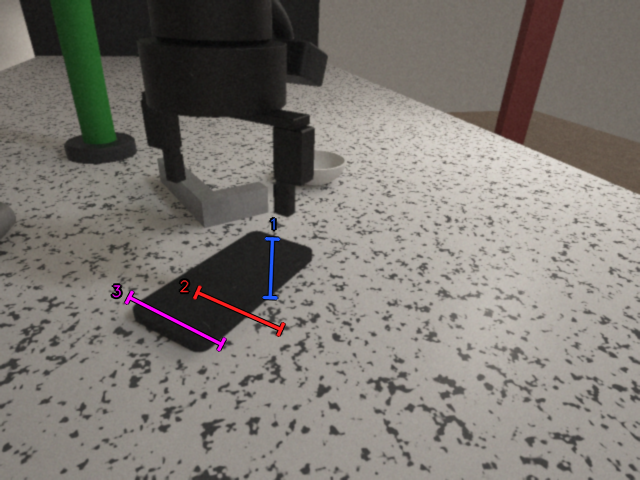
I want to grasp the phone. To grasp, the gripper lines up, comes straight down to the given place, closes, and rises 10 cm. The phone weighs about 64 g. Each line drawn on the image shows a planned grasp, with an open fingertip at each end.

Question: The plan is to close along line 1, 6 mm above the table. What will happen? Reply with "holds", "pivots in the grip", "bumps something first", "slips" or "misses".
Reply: bumps something first
